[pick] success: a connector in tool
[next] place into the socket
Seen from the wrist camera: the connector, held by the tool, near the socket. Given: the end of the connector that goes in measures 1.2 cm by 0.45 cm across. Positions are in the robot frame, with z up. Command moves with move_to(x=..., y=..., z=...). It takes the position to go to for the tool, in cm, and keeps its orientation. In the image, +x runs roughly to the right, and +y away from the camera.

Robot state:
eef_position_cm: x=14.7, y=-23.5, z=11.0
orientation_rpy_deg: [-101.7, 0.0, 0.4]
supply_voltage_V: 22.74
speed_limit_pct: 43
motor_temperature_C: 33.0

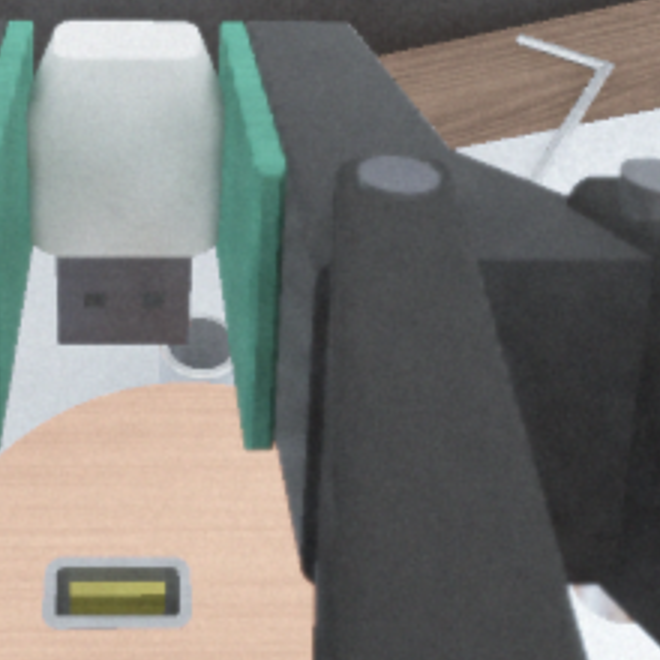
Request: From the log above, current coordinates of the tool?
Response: x=14.7, y=-23.5, z=11.0
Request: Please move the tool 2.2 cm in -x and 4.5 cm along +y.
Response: move_to(x=12.5, y=-19.0, z=11.0)
